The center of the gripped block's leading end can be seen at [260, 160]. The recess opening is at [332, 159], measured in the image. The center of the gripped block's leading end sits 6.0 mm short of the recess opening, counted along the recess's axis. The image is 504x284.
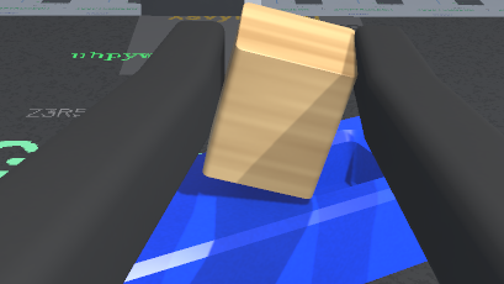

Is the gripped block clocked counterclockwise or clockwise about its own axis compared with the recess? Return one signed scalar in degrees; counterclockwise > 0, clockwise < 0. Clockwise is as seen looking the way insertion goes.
-30.6

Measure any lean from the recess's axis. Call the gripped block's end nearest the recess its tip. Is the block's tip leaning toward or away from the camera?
It's leaning away from the camera.

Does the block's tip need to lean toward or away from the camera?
It needs to lean toward the camera.

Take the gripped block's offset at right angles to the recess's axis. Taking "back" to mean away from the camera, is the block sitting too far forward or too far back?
too far forward

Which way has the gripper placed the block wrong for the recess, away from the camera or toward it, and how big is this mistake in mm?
Toward the camera, 12.2 mm.

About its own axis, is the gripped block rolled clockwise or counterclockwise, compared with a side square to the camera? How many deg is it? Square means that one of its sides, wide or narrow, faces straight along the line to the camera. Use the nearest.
Counterclockwise, 7.0°

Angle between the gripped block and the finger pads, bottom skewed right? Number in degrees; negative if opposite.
-13.5

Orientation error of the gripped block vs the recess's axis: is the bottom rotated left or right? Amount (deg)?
Left, 13.8°
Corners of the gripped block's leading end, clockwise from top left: [212, 122], [313, 146], [312, 200], [201, 175]
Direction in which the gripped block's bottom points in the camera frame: [-0.27, 0.79, 0.55]
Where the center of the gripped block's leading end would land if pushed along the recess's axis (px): [260, 187]
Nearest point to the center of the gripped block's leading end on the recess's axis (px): [334, 133]
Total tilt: 17.7°
